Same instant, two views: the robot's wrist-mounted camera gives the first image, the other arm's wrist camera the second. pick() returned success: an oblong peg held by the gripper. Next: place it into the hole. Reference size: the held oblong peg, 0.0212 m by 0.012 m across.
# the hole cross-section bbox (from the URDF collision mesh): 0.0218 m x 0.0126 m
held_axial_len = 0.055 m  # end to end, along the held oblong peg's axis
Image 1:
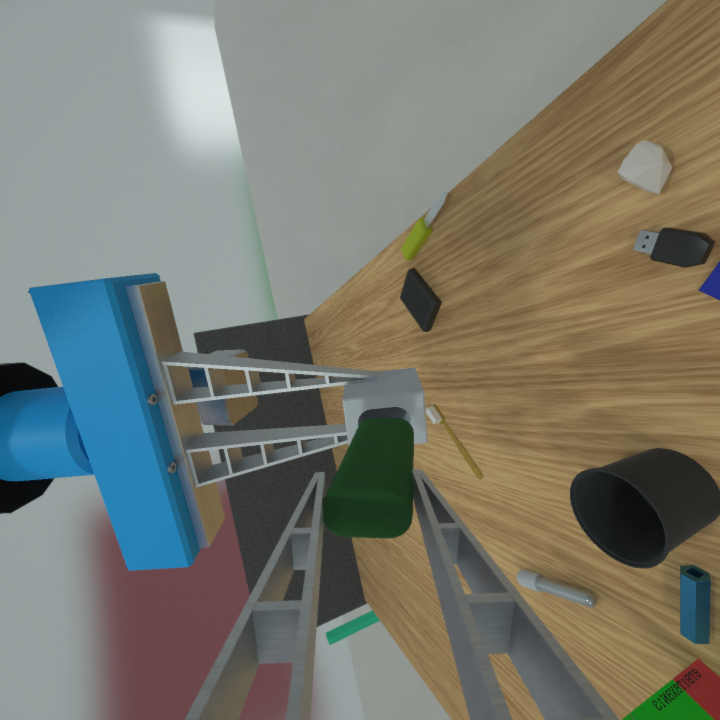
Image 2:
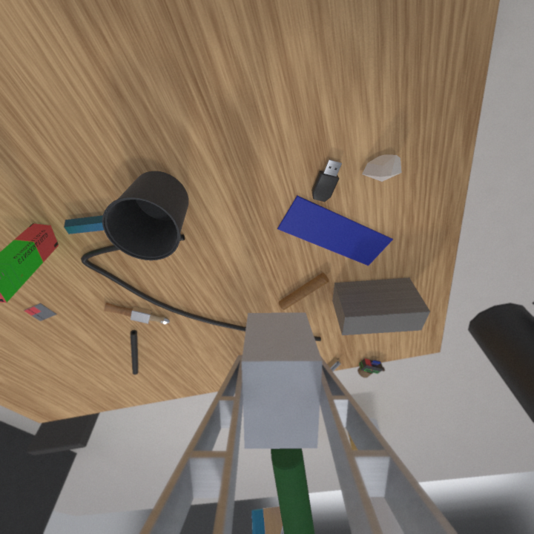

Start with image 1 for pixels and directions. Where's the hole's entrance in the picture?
x=384, y=422
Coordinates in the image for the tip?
x=385, y=433
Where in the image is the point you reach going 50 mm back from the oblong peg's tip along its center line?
x=368, y=503
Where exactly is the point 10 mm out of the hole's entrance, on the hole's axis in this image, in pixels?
x=385, y=433
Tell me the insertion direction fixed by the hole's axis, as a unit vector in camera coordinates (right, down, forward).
[0.03, -0.28, 0.96]
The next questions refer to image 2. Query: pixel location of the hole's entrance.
x=278, y=412
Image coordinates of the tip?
x=285, y=444
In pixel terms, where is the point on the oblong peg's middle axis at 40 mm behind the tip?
x=299, y=529
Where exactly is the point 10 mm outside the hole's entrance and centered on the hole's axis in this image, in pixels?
x=278, y=433
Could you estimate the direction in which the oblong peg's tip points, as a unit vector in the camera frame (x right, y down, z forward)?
[-0.15, -0.98, -0.16]
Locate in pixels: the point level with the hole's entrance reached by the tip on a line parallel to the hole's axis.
x=286, y=411
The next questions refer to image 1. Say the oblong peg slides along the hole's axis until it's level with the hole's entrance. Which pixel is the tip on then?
x=383, y=415
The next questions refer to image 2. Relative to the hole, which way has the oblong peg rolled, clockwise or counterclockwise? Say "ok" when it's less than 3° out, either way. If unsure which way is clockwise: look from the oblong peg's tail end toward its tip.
ok
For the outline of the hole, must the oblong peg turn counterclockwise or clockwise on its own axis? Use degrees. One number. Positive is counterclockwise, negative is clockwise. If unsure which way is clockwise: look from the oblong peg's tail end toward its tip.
+2
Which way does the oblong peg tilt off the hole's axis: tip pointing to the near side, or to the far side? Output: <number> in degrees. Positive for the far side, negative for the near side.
+6
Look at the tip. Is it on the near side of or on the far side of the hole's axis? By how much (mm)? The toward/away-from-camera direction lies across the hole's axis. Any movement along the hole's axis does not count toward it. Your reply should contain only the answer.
0 mm
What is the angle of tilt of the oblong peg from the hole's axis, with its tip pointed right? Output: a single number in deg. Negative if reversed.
-9
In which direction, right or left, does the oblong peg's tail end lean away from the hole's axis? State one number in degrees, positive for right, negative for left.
+9
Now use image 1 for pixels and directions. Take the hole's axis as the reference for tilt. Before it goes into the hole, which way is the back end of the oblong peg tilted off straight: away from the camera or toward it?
The back end is tilted 8° toward the camera.
